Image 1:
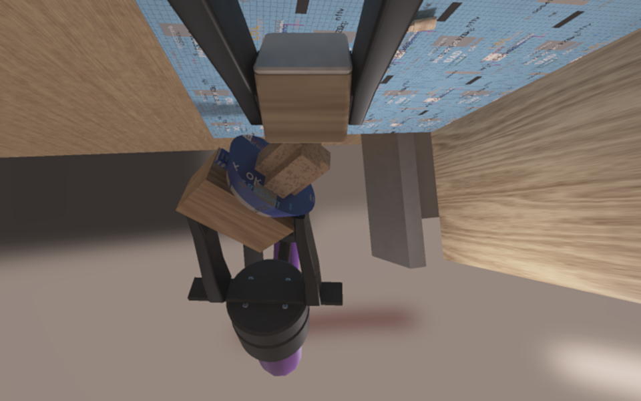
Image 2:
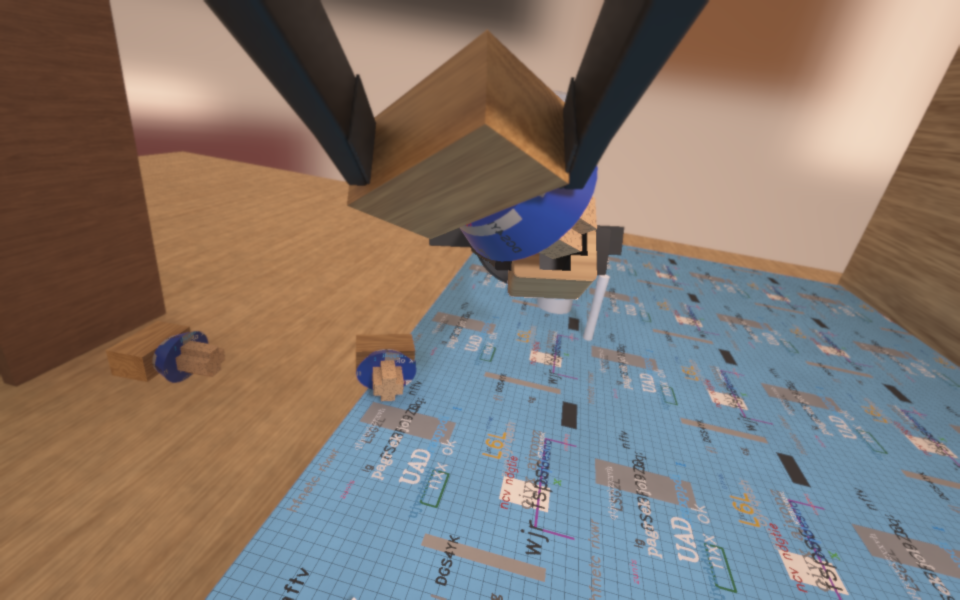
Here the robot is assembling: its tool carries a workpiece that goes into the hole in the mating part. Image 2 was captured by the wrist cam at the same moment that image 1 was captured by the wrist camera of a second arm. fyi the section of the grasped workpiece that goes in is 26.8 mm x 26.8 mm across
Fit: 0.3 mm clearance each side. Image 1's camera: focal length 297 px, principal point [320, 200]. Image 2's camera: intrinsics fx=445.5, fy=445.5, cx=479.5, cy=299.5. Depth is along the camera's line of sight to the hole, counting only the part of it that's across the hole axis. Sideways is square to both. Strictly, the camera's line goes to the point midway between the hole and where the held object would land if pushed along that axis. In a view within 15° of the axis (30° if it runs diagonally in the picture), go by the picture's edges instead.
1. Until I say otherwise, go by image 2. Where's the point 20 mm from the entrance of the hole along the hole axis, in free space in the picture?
[565, 219]
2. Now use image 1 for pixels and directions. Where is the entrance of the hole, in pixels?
[307, 120]
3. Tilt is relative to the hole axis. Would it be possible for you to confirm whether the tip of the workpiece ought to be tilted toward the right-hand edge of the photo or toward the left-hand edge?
It ought to be tilted toward the left-hand edge.
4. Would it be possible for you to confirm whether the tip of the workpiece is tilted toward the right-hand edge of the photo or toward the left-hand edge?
It is tilted toward the right-hand edge.
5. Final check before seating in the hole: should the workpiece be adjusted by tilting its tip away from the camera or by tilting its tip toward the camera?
It should be adjusted by tilting its tip 3° away from the camera.
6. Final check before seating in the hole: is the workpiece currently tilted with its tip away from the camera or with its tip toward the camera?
It is tilted with its tip 3° toward the camera.
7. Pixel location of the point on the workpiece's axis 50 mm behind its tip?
[253, 194]
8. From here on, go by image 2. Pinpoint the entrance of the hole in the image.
[555, 239]
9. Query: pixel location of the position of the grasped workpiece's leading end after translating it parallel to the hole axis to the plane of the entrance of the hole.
[560, 237]
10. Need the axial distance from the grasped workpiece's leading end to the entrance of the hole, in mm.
13.3 mm
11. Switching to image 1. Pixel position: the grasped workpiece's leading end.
[312, 145]
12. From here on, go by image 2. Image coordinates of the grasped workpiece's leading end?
[567, 224]
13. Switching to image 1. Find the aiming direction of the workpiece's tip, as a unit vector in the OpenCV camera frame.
[0.70, -0.47, -0.53]
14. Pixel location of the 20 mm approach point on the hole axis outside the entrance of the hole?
[308, 154]
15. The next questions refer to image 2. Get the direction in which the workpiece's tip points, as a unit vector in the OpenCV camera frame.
[0.69, 0.21, 0.70]
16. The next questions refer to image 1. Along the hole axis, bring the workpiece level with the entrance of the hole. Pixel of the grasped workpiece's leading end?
[311, 121]
